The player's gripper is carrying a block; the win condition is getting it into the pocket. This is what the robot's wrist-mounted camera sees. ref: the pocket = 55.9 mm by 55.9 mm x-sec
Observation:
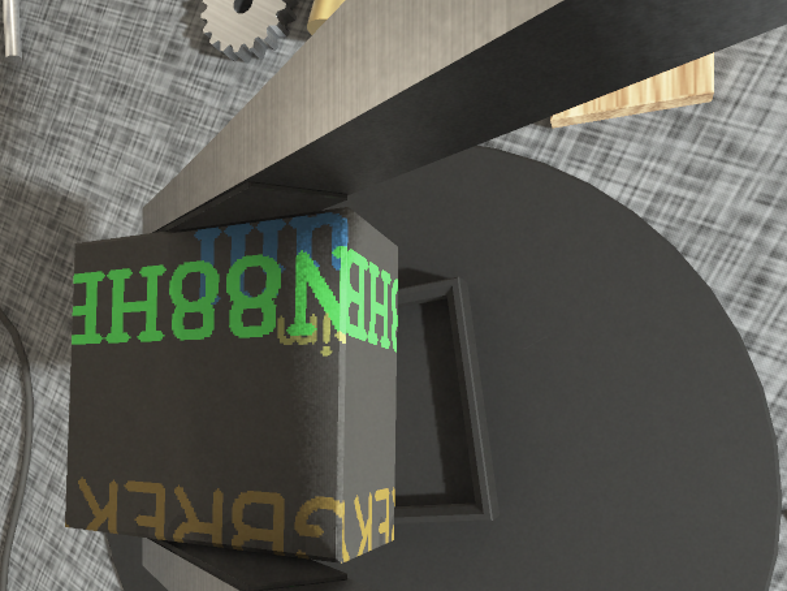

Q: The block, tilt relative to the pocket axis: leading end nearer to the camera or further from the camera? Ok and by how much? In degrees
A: nearer, 0.4 degrees
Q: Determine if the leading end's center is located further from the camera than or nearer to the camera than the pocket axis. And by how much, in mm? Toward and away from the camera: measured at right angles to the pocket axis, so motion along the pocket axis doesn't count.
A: nearer, 3 mm
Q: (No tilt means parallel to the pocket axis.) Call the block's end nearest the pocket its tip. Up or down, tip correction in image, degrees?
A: Up 2.3°
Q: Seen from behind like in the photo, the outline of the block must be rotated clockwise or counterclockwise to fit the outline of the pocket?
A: counterclockwise
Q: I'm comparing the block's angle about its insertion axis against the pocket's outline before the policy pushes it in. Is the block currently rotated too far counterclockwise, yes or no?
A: No.
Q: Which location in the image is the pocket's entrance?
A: [355, 411]
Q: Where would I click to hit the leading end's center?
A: [264, 391]
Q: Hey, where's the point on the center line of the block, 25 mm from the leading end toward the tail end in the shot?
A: [201, 384]
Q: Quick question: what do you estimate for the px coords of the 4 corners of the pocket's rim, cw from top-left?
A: [255, 330], [445, 294], [474, 506], [276, 515]
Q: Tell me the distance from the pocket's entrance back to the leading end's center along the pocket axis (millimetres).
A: 68 mm
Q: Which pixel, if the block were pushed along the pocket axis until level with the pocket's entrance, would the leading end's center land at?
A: [367, 394]
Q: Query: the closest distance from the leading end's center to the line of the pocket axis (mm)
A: 6 mm
